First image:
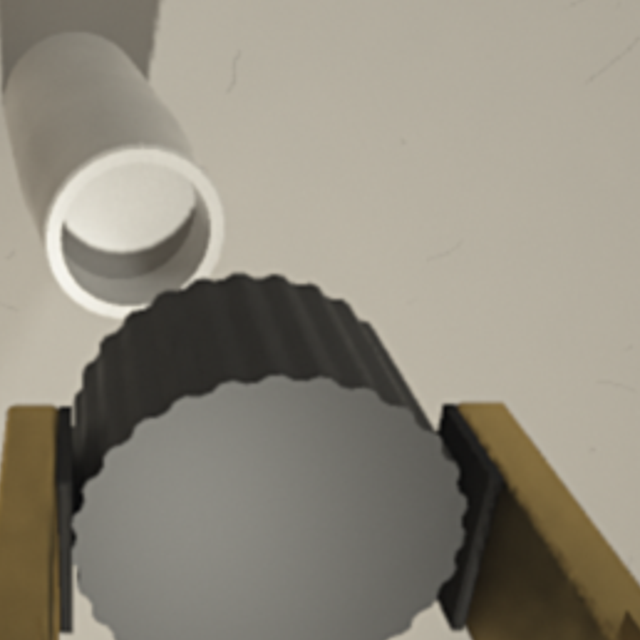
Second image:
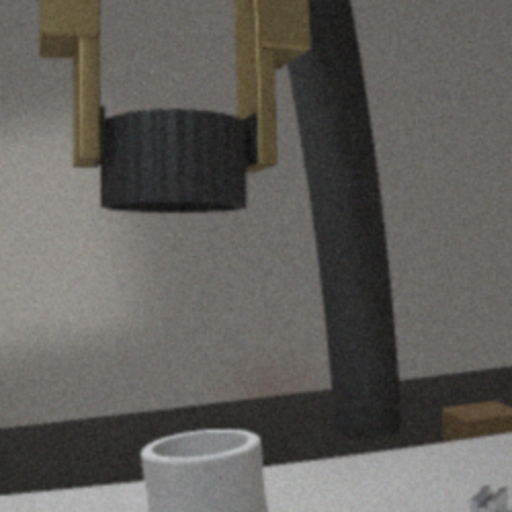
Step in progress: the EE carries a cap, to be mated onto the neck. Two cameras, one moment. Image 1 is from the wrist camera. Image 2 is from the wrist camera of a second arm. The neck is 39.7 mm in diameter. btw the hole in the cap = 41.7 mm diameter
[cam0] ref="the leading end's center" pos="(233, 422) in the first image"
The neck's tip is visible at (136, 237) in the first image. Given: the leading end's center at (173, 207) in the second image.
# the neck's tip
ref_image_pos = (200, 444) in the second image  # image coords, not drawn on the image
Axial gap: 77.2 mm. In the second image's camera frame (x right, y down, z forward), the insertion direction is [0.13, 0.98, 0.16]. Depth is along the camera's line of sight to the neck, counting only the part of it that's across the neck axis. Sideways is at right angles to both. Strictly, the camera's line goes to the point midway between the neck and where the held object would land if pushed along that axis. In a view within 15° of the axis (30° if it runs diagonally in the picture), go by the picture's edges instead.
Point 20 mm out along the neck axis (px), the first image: (154, 276)
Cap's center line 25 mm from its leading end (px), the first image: (263, 536)
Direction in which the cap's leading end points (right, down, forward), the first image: [-0.01, -0.50, 0.86]
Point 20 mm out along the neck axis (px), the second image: (193, 384)
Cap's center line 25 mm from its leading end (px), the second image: (173, 130)
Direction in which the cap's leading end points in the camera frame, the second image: [0.00, 0.99, 0.16]
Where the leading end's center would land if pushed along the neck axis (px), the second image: (203, 446)
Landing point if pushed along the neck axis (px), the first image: (135, 221)
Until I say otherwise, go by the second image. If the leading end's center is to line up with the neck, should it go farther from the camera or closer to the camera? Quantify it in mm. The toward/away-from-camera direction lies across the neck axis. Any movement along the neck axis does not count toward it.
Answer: Farther, 3 mm
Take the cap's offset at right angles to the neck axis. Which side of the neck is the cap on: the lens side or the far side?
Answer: the lens side
